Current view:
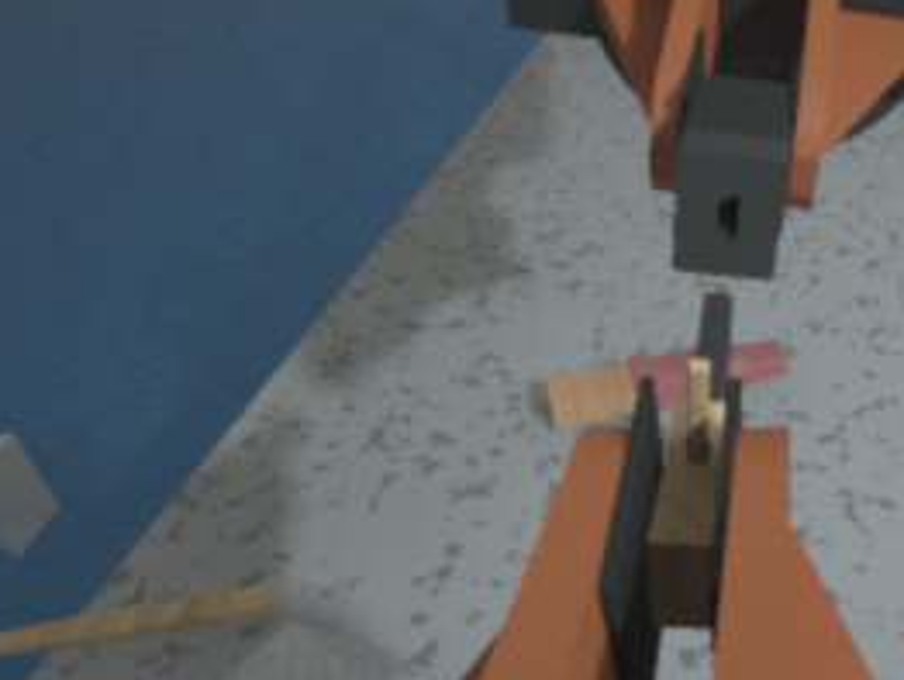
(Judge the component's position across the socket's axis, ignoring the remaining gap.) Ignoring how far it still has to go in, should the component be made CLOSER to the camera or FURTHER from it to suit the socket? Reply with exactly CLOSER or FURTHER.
FURTHER
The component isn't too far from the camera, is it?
No, it isn't.
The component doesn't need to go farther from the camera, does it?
Yes, it does.
